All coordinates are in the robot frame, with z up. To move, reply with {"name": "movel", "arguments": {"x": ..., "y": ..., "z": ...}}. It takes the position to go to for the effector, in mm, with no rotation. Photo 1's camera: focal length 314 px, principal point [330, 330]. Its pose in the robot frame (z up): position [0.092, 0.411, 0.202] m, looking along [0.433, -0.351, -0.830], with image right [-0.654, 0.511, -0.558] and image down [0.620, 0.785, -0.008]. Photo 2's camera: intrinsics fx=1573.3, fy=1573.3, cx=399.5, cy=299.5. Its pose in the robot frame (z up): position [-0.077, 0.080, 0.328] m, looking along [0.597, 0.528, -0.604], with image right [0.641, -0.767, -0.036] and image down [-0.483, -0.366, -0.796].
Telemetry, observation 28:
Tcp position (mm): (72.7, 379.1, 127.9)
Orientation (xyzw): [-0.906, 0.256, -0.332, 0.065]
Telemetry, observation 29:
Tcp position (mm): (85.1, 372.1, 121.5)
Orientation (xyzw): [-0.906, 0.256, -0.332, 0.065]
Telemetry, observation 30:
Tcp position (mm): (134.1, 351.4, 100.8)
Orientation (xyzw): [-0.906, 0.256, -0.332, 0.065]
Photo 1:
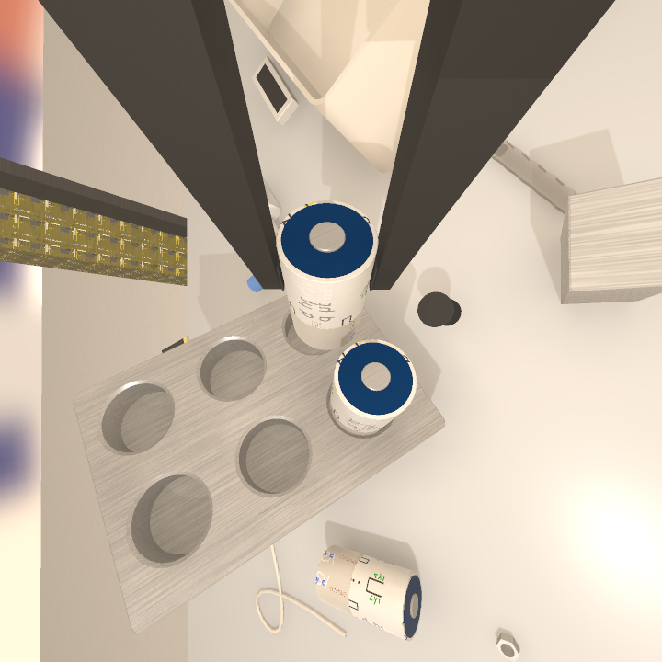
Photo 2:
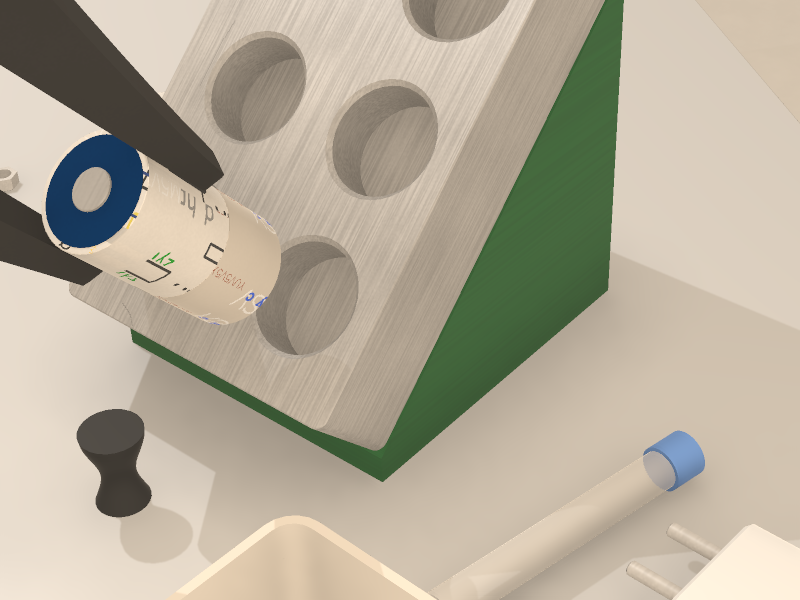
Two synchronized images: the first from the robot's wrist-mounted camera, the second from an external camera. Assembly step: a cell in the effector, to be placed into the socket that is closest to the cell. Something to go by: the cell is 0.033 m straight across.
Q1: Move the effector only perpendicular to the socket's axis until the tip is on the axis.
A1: {"name": "movel", "arguments": {"x": 135.4, "y": 341.5, "z": 102.0}}
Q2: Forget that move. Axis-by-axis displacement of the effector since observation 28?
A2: (61.4, -27.7, -27.1)
